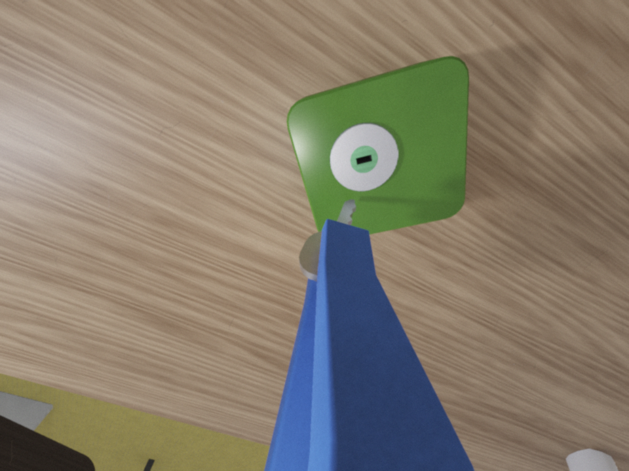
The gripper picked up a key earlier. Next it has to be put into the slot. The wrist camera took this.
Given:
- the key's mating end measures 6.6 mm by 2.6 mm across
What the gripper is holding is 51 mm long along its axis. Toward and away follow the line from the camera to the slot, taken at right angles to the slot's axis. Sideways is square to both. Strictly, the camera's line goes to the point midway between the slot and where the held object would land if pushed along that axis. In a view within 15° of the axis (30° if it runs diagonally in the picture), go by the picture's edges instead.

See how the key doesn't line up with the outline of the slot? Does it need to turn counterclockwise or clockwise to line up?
counterclockwise
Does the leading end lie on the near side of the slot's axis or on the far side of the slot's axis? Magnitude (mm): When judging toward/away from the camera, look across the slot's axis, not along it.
Far side, 17 mm
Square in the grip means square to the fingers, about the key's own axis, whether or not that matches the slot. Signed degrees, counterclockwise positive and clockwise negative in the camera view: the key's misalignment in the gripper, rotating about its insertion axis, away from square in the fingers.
17.1°
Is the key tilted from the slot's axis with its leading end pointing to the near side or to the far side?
Near side
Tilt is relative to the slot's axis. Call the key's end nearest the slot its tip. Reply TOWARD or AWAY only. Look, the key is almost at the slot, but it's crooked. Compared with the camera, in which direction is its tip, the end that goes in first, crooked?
TOWARD
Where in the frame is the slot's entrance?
(364, 159)
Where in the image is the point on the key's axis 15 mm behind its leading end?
(345, 219)
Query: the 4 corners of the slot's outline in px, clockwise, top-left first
(355, 158), (371, 154), (372, 161), (357, 164)
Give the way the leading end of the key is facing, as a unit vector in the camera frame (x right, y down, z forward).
[0.31, -0.63, 0.71]
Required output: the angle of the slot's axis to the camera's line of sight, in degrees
16.8°
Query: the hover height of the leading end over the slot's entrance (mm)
1 mm
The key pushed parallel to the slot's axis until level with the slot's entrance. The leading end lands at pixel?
(352, 200)
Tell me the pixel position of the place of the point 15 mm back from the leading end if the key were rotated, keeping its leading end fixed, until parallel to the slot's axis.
(356, 215)
